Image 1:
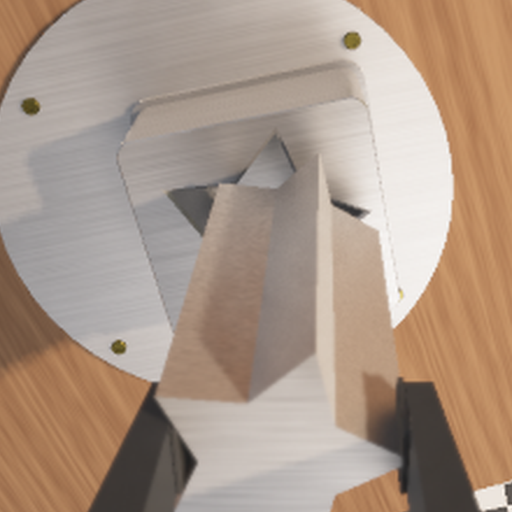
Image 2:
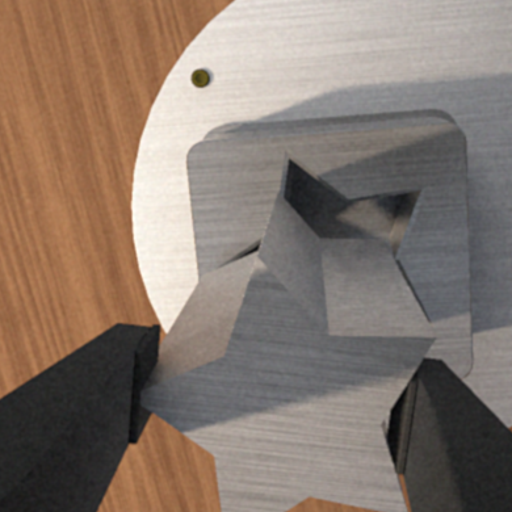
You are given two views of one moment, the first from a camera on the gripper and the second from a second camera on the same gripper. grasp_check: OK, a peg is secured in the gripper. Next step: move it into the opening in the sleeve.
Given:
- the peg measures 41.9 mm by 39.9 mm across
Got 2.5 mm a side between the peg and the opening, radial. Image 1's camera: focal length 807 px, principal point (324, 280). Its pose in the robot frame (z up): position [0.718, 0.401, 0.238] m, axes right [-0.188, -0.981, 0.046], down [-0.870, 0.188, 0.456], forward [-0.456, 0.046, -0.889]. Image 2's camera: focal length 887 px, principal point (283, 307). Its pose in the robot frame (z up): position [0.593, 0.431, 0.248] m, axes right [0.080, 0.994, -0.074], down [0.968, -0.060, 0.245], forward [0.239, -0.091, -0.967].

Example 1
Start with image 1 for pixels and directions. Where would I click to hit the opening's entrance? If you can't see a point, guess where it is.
(265, 232)
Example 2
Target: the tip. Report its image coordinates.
(292, 230)
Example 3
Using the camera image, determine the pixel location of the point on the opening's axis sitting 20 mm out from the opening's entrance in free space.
(263, 264)
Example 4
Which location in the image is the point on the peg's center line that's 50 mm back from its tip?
(284, 337)
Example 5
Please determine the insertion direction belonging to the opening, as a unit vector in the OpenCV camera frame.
[-0.05, -0.46, 0.89]
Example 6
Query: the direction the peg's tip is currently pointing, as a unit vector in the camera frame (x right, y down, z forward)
[0.00, -0.48, 0.88]
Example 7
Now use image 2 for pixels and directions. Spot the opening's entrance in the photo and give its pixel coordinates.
(331, 264)
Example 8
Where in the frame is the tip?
(297, 286)
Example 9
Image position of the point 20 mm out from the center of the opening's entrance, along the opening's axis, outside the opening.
(329, 282)
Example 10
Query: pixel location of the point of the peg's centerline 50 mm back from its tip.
(294, 342)
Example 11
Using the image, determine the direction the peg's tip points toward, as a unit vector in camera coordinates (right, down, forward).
[0.03, -0.22, 0.97]
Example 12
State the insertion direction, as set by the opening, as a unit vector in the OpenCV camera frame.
[0.07, -0.24, 0.97]
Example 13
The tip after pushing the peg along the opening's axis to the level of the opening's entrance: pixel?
(299, 277)
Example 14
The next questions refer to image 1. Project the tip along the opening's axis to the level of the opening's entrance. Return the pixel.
(292, 216)
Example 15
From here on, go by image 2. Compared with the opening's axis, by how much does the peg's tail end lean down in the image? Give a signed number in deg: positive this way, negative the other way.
-1
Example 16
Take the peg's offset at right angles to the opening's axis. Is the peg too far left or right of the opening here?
left
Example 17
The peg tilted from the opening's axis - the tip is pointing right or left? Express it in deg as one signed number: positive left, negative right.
3
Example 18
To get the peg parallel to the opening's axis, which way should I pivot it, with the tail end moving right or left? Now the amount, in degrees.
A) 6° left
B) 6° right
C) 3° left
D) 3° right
C
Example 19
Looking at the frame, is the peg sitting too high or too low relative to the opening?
Too low
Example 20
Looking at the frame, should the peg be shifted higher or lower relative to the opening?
Higher
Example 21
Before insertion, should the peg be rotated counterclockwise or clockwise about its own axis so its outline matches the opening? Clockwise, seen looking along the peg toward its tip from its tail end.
Counterclockwise
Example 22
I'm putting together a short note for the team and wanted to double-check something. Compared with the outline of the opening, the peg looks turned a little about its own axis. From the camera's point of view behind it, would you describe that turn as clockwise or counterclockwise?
Clockwise
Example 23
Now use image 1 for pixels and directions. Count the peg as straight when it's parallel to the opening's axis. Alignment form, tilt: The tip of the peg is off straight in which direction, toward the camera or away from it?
The tip is off straight by 2° toward the camera.
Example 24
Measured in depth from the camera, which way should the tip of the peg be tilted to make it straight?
Away from the camera
